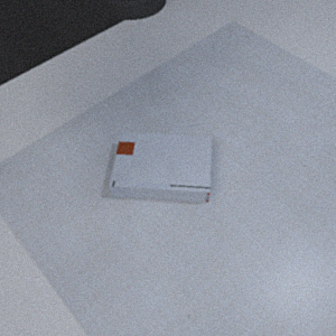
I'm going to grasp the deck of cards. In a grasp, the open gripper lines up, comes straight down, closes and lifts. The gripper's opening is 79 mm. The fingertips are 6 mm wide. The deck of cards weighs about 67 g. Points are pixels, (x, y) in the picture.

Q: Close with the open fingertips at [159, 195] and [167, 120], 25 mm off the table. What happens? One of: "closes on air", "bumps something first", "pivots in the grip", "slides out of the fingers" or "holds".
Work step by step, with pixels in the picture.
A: Way in: clear.
Between the pads: nothing. They close 8 mm short of it.
Answer: closes on air
